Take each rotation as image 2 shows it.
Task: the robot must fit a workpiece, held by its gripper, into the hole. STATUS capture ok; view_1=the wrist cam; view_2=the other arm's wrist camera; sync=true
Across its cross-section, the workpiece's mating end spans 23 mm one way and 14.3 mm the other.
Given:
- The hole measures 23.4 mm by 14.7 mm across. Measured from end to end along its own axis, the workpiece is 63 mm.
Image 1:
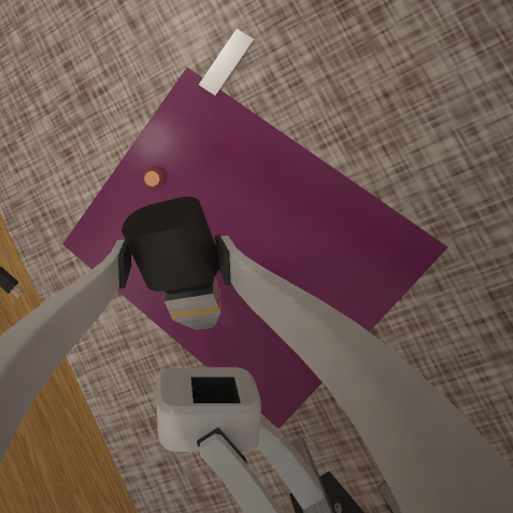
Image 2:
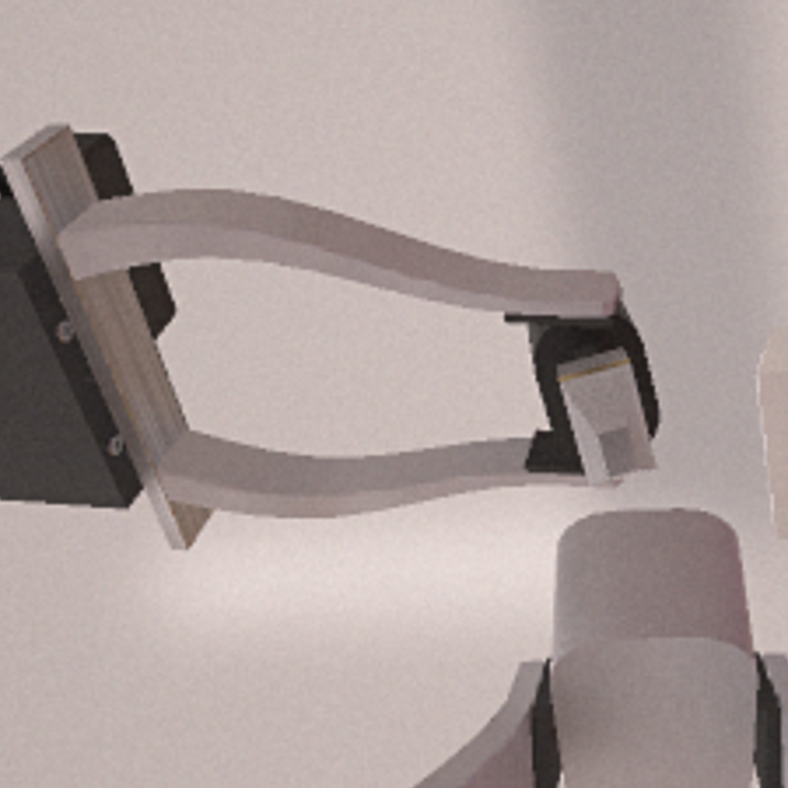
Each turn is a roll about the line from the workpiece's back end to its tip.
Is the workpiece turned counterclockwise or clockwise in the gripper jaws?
Counterclockwise

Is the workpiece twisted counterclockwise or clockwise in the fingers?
Counterclockwise
